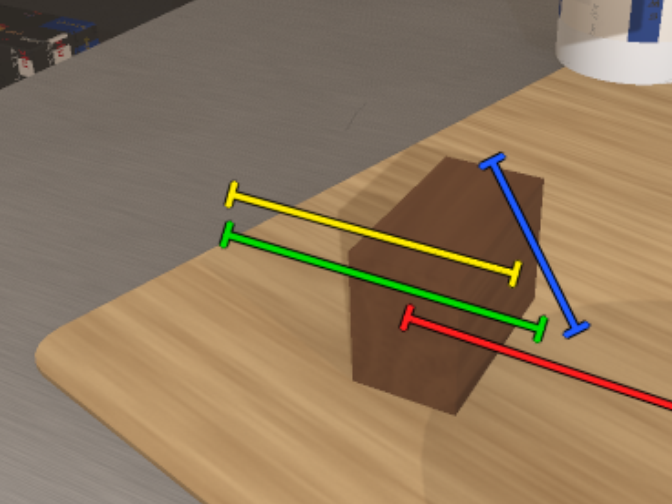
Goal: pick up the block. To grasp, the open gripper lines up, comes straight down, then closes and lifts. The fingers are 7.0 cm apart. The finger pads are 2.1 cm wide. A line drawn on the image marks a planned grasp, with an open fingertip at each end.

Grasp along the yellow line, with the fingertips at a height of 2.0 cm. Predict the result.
It's held firmly, and lifts cleanly.
